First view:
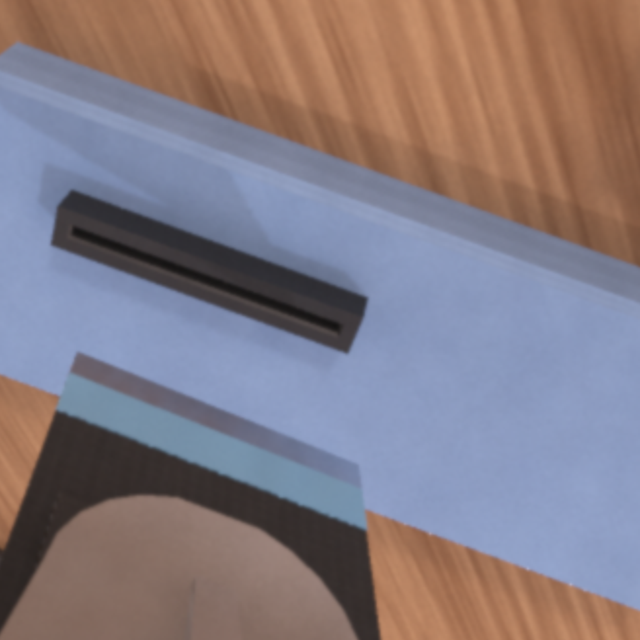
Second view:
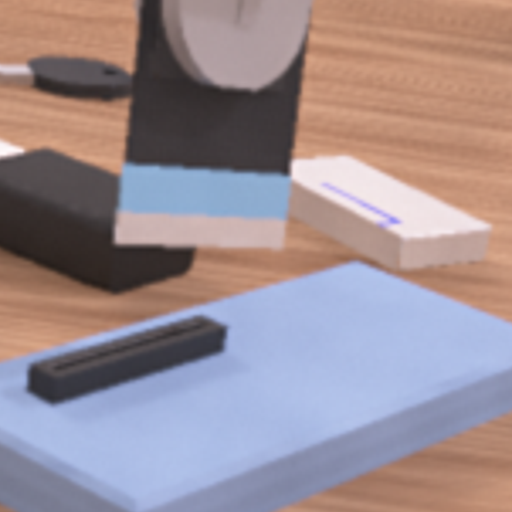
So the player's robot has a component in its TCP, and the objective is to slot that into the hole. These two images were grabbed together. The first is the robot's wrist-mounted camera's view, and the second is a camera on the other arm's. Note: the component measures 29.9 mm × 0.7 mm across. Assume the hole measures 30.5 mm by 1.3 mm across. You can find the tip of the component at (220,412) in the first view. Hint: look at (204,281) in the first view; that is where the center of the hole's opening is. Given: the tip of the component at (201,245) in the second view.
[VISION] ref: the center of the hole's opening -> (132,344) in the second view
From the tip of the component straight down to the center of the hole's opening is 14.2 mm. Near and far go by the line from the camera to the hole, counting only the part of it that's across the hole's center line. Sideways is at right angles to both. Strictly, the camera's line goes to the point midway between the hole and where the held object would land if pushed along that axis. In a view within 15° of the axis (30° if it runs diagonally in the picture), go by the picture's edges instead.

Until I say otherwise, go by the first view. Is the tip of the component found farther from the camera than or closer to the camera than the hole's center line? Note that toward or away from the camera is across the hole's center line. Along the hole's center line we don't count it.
Farther
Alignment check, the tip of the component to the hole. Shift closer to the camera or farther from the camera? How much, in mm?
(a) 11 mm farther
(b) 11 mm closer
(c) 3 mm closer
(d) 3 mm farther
c
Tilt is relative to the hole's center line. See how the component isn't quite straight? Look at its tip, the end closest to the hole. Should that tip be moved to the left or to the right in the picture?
Right
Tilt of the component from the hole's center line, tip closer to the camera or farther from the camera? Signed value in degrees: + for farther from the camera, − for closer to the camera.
10
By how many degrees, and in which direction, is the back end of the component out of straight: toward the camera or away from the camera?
10°, toward the camera
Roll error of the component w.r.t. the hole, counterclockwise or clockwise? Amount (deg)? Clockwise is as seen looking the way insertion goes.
Clockwise, 9°
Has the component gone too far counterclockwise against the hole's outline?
No
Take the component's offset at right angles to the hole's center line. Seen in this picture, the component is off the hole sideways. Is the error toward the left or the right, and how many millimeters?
Toward the right, 7 mm
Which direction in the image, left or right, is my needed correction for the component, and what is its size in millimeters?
Left, 7 mm
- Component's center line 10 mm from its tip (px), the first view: (215,473)
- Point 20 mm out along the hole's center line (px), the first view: (146,393)
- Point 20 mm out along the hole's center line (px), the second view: (151,202)
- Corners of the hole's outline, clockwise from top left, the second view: (50,365), (202,321), (208,324), (57,369)
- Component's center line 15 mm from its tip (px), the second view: (214,132)
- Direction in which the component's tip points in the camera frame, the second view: [-0.12, 0.97, 0.21]
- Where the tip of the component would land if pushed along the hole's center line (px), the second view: (187,344)
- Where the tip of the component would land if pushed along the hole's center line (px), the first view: (253,331)
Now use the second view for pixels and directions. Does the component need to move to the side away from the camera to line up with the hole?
No
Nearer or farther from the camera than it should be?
farther
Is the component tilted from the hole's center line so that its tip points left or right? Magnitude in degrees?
Right, 1°
